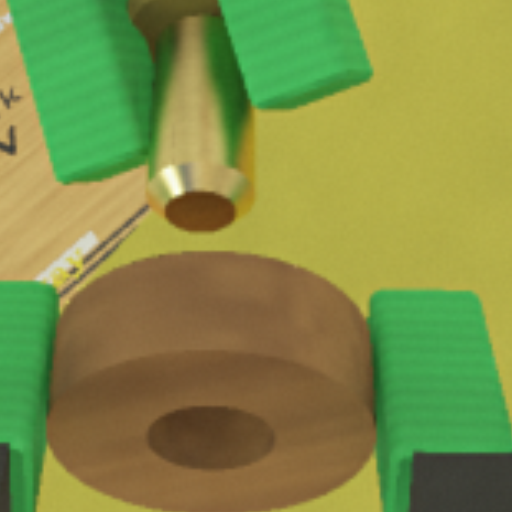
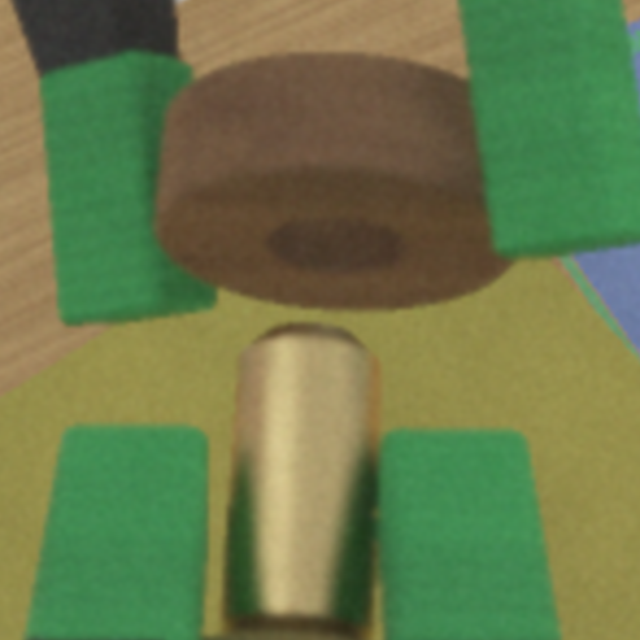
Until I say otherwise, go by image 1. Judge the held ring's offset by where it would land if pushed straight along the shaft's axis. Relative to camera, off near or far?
Far
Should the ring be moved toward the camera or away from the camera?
toward the camera
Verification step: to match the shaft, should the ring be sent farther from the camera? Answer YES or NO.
NO
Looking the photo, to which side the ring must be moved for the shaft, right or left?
Left
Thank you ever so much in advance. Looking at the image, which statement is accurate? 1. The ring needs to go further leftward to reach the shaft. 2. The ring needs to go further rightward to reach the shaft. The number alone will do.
1
